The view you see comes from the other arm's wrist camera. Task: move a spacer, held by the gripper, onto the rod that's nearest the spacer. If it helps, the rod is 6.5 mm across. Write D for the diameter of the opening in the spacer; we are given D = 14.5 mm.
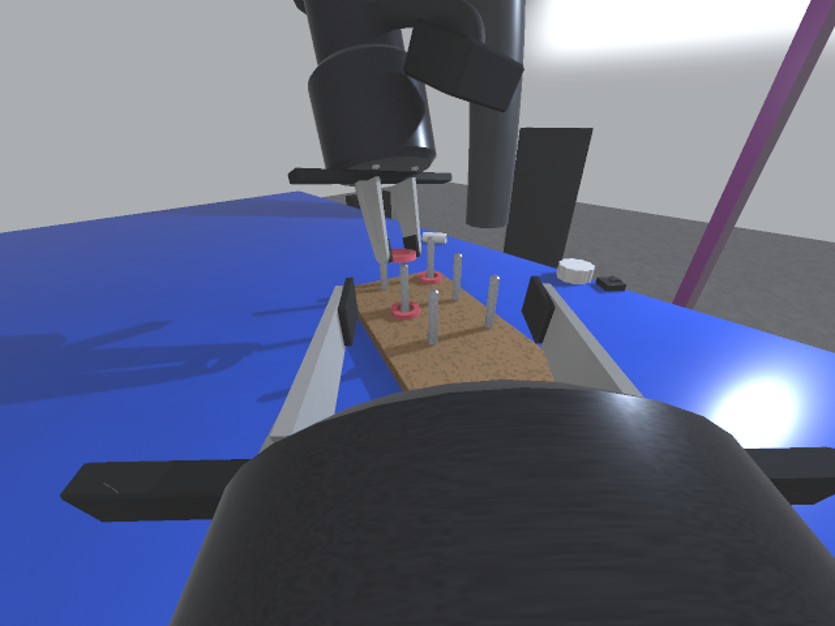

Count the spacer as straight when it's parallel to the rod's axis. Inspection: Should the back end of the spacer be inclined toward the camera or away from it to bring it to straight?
The back end should be inclined 6.0° toward the camera.

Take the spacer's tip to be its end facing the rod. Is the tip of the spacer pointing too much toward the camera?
Yes

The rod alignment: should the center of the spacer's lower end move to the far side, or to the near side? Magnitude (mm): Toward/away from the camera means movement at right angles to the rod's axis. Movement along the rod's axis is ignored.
Hard to tell from this view: somewhere between 2 mm to the far side and 13 mm to the far side. I'd look again from closer, or from another side.
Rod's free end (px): [403, 264]
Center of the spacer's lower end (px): [399, 258]
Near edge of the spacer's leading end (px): [400, 263]
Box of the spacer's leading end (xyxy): [383, 254, 416, 263]
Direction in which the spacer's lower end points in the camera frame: [0.01, 0.91, 0.42]
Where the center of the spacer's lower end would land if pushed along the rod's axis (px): [400, 267]
